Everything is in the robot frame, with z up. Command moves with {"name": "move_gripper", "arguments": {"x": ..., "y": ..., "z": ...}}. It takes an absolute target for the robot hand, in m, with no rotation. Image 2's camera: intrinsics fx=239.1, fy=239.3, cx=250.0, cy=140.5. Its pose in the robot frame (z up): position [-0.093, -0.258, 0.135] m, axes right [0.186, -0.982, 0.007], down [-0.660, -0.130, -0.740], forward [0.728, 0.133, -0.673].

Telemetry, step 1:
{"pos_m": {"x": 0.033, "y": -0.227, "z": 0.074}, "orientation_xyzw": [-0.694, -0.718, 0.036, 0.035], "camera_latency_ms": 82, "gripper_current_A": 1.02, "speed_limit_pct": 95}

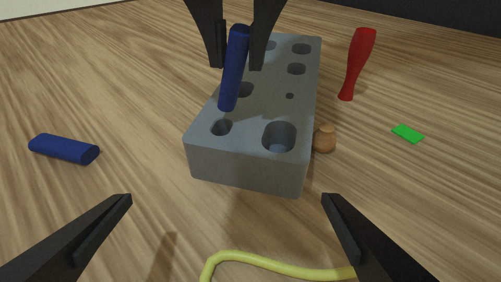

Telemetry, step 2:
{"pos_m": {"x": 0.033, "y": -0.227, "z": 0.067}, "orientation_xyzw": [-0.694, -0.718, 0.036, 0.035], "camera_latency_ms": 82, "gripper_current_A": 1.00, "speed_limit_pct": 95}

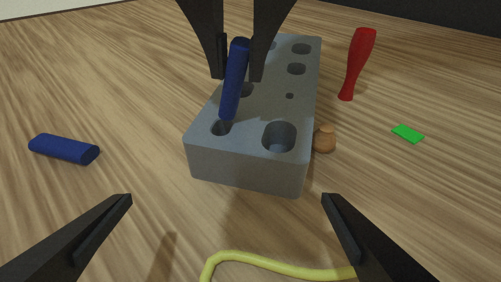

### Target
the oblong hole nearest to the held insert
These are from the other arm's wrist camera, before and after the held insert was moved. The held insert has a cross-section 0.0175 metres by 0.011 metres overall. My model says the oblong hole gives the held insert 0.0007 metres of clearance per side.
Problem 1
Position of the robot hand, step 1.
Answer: {"x": 0.033, "y": -0.227, "z": 0.074}
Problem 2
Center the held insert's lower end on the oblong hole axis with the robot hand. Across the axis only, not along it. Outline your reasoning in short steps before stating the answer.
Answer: Now at {"x": 0.033, "y": -0.227, "z": 0.067}
Move by {"x": -0.009, "y": 0.002, "z": 0.000}
x: 0.033 - 0.009 = 0.024
y: -0.227 + 0.002 = -0.225
z: 0.067 + 0.000 = 0.067
Answer: {"name": "move_gripper", "arguments": {"x": 0.024, "y": -0.225, "z": 0.067}}
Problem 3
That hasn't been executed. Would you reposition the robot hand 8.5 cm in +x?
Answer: {"name": "move_gripper", "arguments": {"x": 0.118, "y": -0.227, "z": 0.067}}
